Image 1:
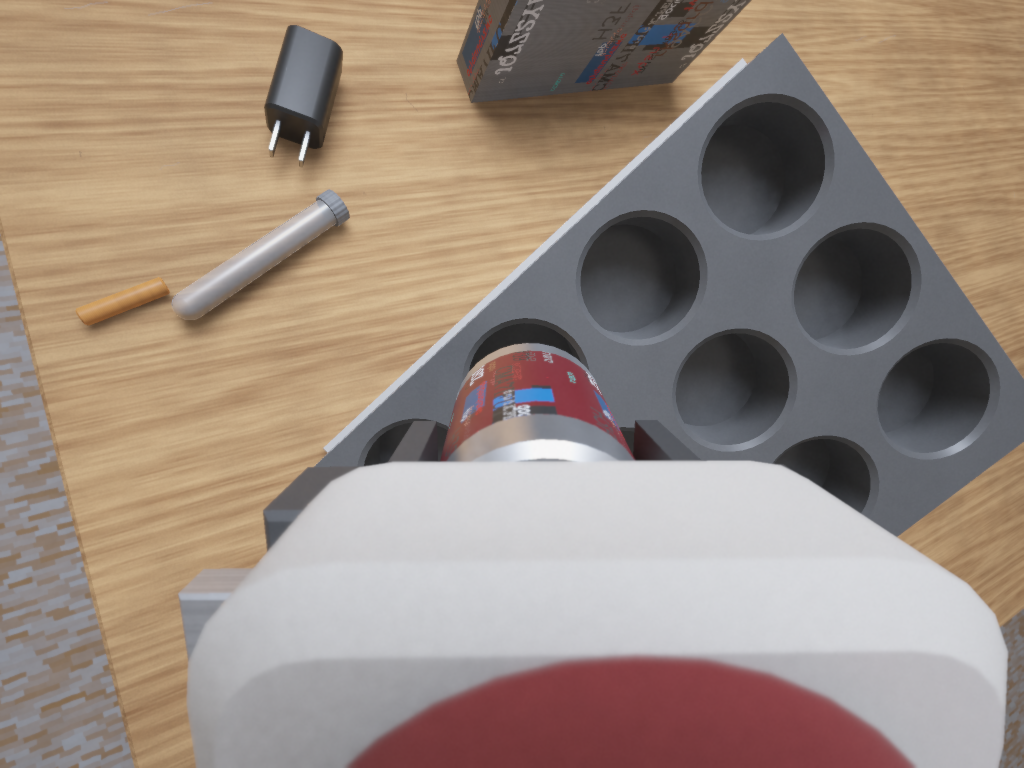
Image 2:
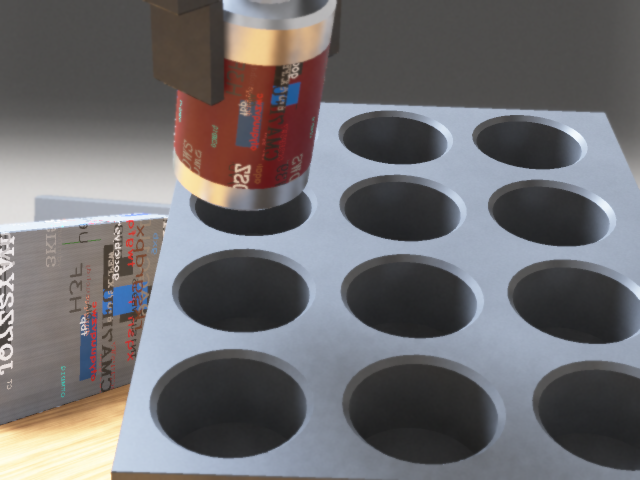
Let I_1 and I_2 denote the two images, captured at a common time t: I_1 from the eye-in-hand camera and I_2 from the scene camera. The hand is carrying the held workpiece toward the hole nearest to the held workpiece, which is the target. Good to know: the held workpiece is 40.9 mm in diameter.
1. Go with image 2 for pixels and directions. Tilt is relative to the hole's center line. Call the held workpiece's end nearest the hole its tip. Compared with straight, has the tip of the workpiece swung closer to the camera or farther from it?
farther
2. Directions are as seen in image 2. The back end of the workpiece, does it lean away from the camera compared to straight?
No
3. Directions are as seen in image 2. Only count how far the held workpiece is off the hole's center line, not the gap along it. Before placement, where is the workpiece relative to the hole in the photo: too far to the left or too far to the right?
It's too far to the left.
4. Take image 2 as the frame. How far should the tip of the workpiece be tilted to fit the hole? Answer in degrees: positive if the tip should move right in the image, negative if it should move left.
+5°
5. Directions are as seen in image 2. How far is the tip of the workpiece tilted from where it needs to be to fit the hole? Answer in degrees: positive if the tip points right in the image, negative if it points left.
-5°
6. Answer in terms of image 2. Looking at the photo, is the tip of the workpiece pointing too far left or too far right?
It's pointing too far left.
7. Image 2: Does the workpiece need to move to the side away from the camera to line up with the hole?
Yes
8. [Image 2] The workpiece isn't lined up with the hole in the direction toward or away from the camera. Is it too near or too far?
Too near
